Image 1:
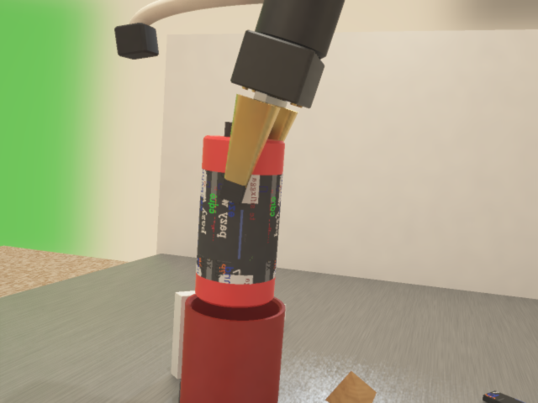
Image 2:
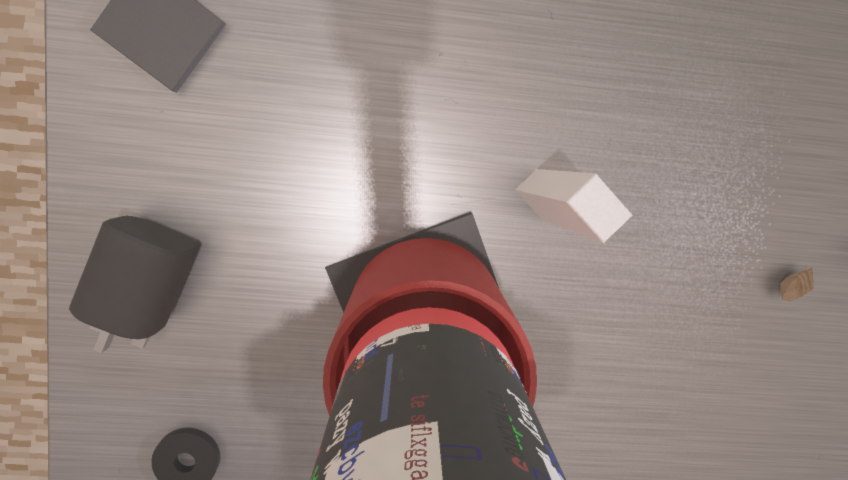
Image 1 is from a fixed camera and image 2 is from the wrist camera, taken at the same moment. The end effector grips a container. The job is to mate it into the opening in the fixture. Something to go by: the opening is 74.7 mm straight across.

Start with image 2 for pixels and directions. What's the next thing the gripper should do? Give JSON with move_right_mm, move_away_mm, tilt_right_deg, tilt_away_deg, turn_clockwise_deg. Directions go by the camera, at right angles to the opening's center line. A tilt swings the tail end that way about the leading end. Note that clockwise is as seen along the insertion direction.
{"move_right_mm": 0.6, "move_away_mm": 1.3, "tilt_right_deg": 0, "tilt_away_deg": 0, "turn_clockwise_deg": 0}
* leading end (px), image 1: (234, 295)
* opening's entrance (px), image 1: (235, 303)
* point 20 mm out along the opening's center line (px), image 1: (237, 280)
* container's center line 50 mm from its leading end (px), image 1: (238, 237)
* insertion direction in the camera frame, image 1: [-0.07, 0.99, 0.14]
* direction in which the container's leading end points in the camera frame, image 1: [-0.07, 0.99, 0.13]
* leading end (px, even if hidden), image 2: (428, 389)
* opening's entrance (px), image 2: (430, 384)
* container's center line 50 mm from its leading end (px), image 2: (434, 469)
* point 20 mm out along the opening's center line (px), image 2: (431, 409)
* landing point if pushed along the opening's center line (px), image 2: (428, 381)
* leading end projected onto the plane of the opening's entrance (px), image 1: (233, 303)
